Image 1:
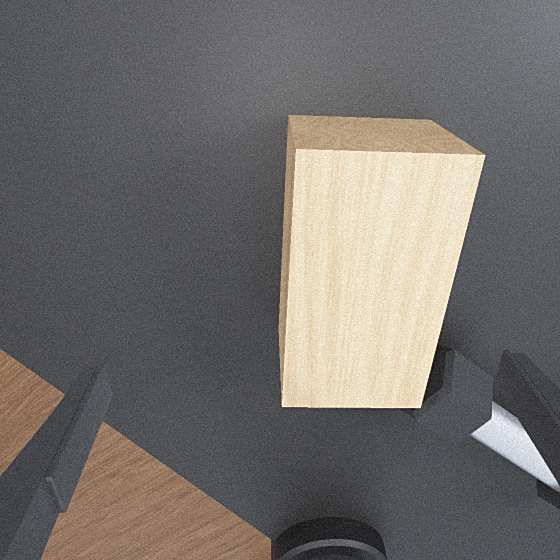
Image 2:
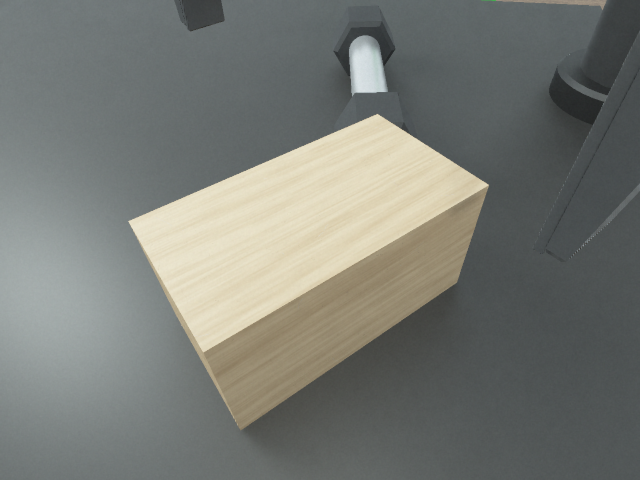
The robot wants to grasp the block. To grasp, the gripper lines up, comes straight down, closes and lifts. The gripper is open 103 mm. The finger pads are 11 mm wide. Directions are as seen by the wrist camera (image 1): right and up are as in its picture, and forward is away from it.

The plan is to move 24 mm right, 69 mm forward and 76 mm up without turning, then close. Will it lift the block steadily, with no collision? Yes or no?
Yes
